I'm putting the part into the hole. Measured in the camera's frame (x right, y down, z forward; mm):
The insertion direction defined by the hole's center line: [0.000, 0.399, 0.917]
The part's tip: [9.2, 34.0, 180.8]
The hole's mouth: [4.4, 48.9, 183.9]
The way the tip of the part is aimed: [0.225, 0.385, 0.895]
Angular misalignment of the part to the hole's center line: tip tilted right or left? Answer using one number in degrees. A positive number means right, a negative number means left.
+13

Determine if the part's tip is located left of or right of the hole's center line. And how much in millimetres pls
Right, 4.7 mm

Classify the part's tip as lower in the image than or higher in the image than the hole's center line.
Higher
